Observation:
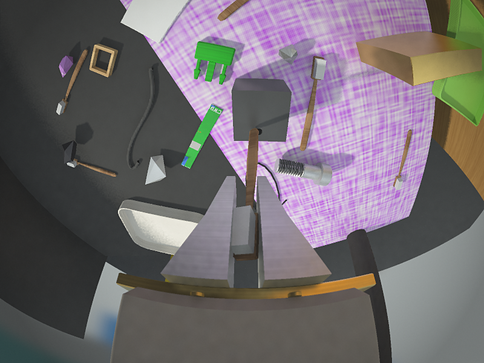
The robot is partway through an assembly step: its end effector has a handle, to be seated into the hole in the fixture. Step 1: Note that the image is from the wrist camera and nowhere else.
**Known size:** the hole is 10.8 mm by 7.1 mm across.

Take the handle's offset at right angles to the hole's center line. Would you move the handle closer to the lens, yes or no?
No
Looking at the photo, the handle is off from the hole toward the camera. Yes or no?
Yes
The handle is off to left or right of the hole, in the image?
Left
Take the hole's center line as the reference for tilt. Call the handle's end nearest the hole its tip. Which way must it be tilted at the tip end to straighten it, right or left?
left
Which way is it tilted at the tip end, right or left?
right
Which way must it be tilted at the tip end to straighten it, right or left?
left
